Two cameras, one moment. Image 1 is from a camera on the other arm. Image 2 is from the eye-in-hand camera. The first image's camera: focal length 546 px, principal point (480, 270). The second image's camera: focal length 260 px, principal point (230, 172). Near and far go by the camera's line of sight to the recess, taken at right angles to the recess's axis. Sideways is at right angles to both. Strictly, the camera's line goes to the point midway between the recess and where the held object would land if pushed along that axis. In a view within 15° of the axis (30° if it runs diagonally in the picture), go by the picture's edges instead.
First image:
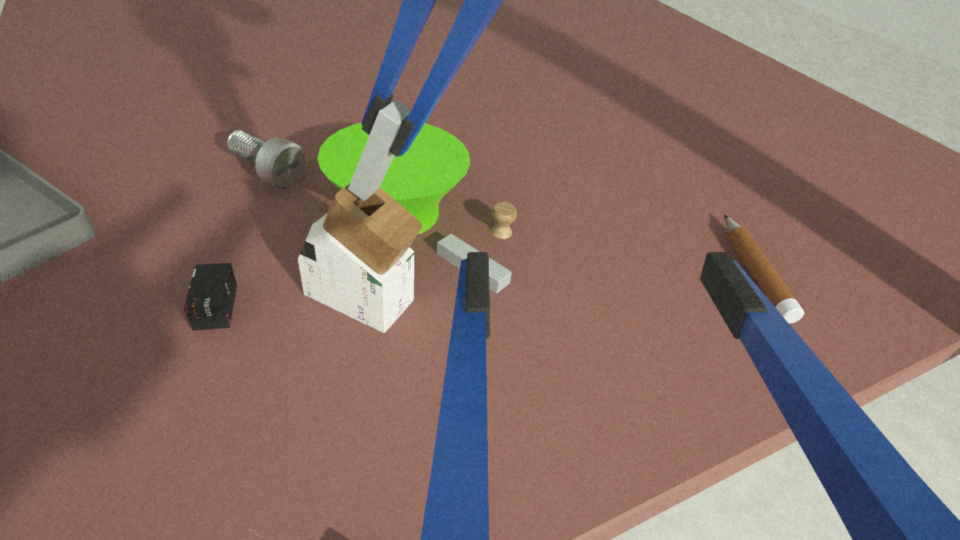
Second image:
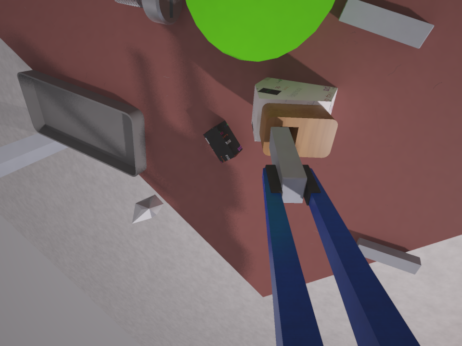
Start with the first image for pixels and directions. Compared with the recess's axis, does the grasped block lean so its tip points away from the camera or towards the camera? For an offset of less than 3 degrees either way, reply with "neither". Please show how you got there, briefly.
Tip at (363, 189)
50 mm back along its center line: (391, 123)
If it were straight, that would be at (394, 126)
The difference has a component of 0.8 px away from the camera
At about 1.33 px/mm, that's 0.8 / 1.33 = 0.6 mm
Its tail end leans asin(0.6 / 50) = 1° that way, so its tip points towards the camera
=> neither
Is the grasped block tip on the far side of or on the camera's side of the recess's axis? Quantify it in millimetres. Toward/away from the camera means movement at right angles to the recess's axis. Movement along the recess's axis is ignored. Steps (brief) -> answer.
The first image: tip at (363, 189), recess at (369, 202)
The second image: tip at (278, 137), recess at (287, 137)
Let g be the gap along the axis, d the offset away from the first image's camera, and s the offset to the right in the first image
s ≈ -6.1 mm
In the first image it looks 5.1 mm out along the axis: 0.67 g + 0.74 d + 0.01 s = 5.1
In the second image it looks -2.8 mm out along the axis: 0.47 g - 0.86 d + 0.17 s = -2.8
Solving: g = 3.4 mm, d = 3.9 mm
=> Far side, 3.9 mm
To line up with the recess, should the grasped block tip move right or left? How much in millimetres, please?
Right, 6.1 mm
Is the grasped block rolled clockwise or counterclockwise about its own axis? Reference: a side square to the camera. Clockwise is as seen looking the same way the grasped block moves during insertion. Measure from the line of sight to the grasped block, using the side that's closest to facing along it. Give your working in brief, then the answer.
Across its tip, its midline runs from (356, 183) to (370, 194)
Square to the camera, that would run from (355, 185) to (372, 192)
So it's rolled about 18° clockwise
=> Clockwise
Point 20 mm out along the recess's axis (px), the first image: (381, 180)
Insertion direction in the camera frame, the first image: [-0.46, 0.50, 0.73]
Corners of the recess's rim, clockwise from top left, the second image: (280, 126), (298, 127), (294, 148), (277, 147)
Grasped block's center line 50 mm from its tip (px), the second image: (290, 181)
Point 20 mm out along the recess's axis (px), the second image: (293, 152)
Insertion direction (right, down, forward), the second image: [0.00, -0.55, 0.84]
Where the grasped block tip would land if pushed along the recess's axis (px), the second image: (277, 134)
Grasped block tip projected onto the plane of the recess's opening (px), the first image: (361, 192)
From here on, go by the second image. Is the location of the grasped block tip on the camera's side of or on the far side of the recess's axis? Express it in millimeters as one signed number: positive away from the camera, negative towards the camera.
-4.8
